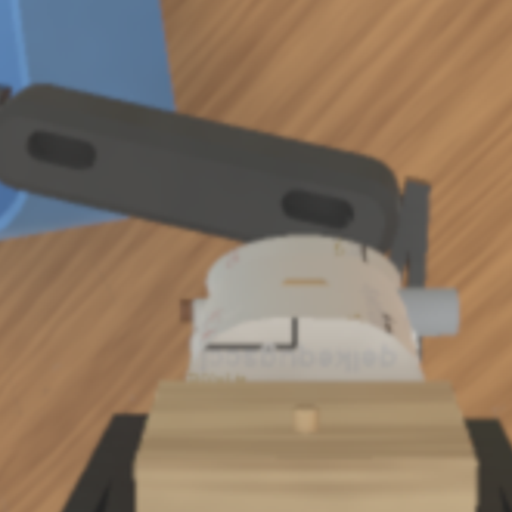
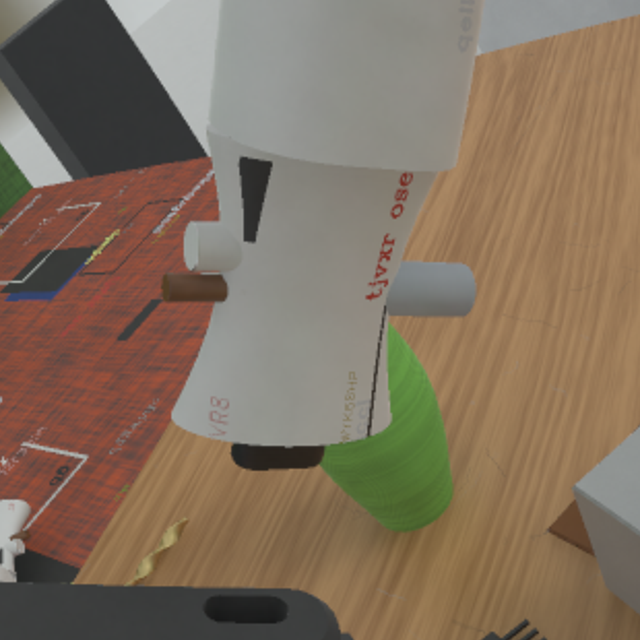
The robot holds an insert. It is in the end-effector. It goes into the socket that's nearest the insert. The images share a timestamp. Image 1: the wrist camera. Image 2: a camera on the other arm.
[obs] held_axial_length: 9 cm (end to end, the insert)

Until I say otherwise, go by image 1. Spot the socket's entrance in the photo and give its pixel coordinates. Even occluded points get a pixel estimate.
(317, 209)
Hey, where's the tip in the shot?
(303, 273)
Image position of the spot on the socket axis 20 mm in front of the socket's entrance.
(308, 248)
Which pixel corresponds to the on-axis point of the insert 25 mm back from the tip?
(304, 318)
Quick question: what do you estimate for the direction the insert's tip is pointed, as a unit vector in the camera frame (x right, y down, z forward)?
[-0.01, -0.14, 0.99]
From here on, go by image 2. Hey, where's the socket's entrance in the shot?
(246, 609)
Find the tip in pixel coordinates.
(276, 459)
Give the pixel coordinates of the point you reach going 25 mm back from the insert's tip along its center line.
(313, 257)
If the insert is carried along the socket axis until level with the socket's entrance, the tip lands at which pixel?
(248, 617)
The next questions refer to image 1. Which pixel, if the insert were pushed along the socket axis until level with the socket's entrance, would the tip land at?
(316, 218)
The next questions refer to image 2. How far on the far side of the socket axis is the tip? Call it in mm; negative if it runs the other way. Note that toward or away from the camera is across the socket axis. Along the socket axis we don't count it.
-1
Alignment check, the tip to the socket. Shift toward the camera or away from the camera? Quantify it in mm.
1 mm away
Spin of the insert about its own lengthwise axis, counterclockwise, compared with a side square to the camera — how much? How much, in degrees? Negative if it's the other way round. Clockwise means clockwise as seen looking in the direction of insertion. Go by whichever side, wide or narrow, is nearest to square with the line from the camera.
26.2
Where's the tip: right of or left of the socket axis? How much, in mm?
0 mm
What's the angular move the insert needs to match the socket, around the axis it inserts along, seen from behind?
12.2 degrees clockwise
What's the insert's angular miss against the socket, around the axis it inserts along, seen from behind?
12.2 degrees counterclockwise
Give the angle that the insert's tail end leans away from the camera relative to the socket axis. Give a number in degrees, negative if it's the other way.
7.5
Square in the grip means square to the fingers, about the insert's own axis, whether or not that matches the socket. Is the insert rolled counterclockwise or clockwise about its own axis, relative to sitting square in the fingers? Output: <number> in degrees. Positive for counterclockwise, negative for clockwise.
0.6
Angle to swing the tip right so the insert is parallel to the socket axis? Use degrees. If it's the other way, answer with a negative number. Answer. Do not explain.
1.3
